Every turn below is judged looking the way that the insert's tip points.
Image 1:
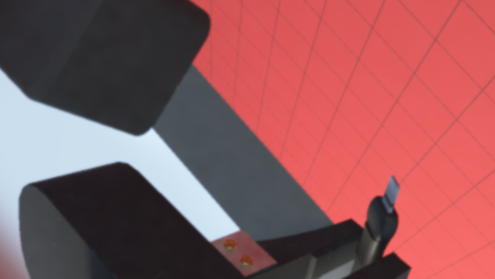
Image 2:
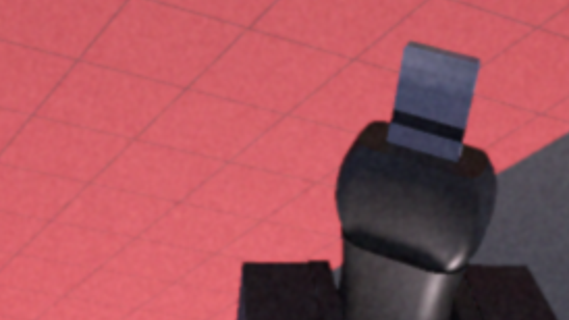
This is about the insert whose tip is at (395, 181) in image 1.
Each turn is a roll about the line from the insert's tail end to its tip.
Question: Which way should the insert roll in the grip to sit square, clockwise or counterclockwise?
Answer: clockwise
